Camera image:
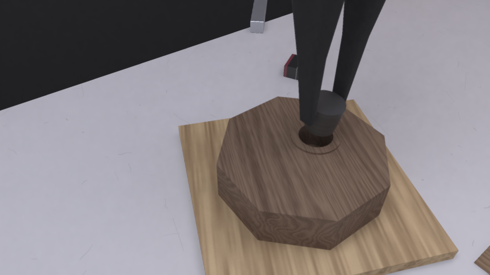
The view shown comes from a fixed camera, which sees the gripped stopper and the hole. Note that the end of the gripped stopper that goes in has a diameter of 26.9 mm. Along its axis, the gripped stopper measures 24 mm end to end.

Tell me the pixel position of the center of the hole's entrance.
(315, 135)

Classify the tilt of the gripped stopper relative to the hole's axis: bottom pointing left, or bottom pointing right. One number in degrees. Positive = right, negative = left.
-6

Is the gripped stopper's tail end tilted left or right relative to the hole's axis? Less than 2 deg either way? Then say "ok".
right

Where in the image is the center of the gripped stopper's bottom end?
(319, 125)

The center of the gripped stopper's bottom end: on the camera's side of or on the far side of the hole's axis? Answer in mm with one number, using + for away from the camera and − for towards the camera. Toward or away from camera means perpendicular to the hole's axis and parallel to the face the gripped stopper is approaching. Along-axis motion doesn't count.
-1.1

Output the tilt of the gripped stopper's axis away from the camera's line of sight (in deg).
49 deg

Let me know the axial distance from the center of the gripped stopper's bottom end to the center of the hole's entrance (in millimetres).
11.4 mm

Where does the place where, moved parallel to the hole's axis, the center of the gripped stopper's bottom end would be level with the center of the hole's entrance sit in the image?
(317, 136)

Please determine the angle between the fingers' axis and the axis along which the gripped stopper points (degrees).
6 deg

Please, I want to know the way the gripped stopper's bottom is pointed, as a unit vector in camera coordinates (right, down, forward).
[-0.10, 0.70, 0.71]

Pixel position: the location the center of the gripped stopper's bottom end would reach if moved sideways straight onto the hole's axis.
(317, 124)

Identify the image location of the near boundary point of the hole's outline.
(313, 146)

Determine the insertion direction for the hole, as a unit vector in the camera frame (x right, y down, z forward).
[0.00, 0.72, 0.69]

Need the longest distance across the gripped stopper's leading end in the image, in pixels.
31 px

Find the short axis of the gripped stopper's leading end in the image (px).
20 px
